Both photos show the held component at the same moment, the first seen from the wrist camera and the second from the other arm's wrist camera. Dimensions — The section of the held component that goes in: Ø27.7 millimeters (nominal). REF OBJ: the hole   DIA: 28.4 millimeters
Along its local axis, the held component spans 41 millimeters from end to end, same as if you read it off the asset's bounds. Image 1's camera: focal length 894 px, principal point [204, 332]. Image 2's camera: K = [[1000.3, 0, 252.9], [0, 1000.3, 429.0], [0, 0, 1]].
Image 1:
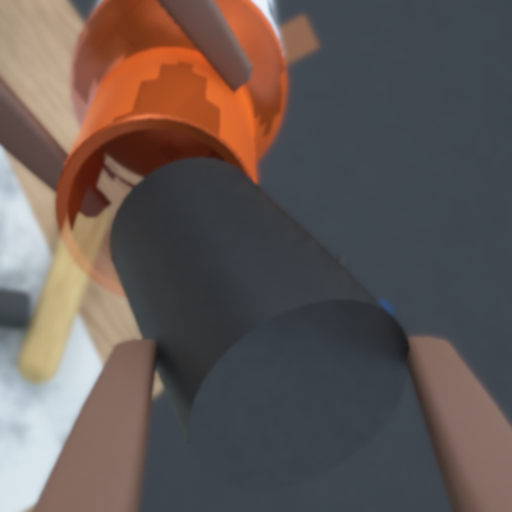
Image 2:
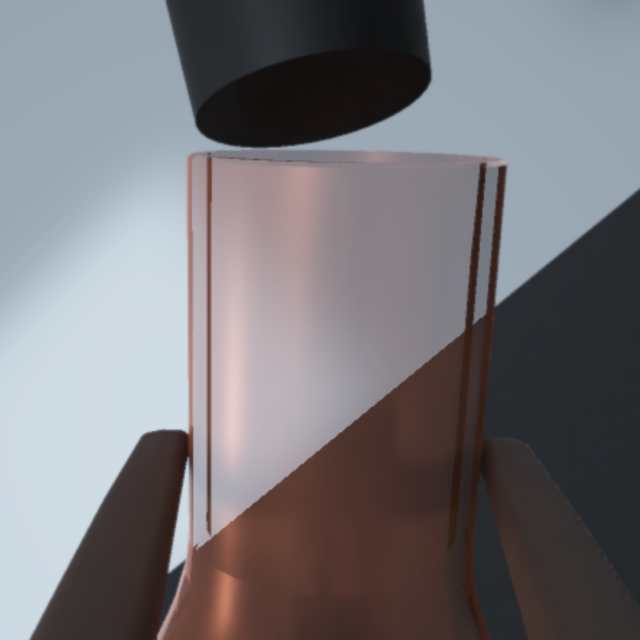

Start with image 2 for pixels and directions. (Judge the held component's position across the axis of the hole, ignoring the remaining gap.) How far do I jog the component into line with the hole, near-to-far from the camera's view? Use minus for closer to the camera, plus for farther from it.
-4 mm

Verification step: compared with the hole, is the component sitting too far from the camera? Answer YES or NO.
YES

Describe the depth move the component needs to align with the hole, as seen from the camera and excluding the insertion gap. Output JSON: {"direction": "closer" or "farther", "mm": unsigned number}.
{"direction": "closer", "mm": 4}

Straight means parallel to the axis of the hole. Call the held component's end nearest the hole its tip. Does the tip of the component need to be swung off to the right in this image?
No.

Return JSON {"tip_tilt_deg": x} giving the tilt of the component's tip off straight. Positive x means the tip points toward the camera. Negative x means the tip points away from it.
{"tip_tilt_deg": 20}

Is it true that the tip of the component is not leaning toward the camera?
No

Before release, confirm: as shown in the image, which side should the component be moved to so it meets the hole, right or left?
Right

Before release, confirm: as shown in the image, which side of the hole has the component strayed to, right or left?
Left
